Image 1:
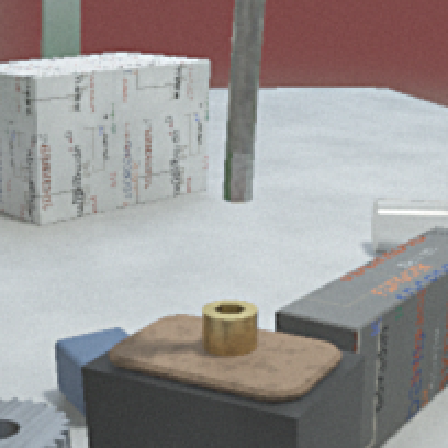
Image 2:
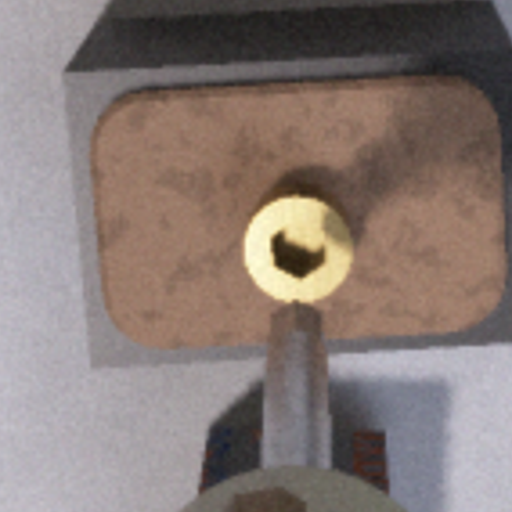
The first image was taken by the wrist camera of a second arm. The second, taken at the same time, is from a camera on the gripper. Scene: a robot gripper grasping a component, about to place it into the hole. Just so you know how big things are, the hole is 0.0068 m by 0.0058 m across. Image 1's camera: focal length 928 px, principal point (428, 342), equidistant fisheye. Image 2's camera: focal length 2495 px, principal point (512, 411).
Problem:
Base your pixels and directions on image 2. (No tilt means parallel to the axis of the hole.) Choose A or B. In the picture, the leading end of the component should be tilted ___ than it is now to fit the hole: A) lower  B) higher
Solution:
A
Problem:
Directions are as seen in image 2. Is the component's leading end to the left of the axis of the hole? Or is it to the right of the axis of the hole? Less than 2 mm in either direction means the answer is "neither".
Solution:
neither
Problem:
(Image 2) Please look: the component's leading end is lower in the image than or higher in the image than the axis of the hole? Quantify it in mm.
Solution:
2.6 mm lower
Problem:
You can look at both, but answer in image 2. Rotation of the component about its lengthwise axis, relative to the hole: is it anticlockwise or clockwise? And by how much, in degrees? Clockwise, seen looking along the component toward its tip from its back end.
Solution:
0.0 degrees
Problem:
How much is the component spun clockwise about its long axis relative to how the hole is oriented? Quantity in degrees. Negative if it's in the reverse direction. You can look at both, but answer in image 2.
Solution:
0.0
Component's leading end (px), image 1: (237, 201)
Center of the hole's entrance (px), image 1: (229, 309)
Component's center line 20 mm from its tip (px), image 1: (242, 101)
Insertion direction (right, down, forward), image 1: [-0.07, 0.93, 0.37]
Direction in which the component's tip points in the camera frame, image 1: [-0.09, 0.95, 0.30]
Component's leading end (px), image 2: (297, 325)
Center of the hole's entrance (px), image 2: (298, 249)
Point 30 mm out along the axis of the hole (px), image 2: (294, 320)
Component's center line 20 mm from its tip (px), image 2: (296, 395)
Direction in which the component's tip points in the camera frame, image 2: [-0.08, -0.35, 0.93]
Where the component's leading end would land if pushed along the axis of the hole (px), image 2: (300, 273)
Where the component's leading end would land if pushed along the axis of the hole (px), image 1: (236, 305)
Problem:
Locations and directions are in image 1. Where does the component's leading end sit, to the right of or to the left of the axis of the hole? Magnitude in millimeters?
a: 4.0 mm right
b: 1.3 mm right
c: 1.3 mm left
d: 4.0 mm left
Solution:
b
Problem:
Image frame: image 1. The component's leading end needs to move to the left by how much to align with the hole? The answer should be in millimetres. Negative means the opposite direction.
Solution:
1.3
